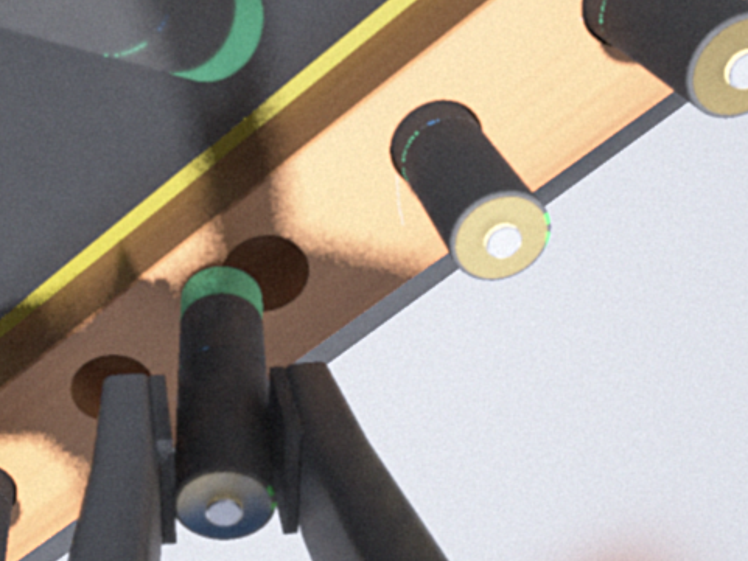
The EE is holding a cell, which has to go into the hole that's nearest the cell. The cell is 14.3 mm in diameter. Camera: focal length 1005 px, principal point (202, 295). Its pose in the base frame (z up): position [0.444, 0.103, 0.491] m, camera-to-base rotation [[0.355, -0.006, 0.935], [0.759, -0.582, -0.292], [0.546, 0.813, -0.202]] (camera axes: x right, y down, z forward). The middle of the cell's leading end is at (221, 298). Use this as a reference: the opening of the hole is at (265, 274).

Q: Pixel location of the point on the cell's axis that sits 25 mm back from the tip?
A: (222, 389)

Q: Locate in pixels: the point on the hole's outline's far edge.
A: (272, 310)

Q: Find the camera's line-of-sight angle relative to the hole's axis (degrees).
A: 32

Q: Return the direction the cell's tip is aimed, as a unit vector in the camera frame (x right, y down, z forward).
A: [0.01, -0.57, 0.82]

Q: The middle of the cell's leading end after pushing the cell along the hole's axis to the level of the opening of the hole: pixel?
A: (220, 293)

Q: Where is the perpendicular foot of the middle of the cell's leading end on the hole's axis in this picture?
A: (266, 279)

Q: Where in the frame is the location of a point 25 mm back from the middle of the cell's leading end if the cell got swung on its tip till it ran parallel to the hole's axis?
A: (236, 383)

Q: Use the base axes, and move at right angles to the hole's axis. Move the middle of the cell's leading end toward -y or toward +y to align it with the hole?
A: +y

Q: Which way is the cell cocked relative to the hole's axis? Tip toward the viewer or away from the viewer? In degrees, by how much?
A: 1° toward

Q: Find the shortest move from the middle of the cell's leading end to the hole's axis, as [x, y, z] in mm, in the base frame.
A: [1.6, 8.4, 1.9]

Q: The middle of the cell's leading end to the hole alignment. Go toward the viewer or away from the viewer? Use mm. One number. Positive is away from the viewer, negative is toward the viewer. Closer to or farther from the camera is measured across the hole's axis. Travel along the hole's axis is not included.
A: -1.9

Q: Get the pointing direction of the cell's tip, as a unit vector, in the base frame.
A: [0.78, 0.09, -0.62]

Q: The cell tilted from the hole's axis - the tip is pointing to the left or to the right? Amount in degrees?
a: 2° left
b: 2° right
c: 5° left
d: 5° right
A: d

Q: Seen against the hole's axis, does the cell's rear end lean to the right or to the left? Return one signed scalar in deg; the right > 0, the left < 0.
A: -5
